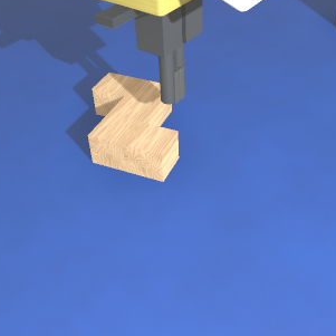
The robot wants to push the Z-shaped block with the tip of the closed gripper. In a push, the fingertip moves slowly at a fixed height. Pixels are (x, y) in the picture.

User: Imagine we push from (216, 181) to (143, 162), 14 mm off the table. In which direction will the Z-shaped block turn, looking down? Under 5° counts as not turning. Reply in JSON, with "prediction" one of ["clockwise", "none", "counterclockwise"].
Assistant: {"prediction": "clockwise"}
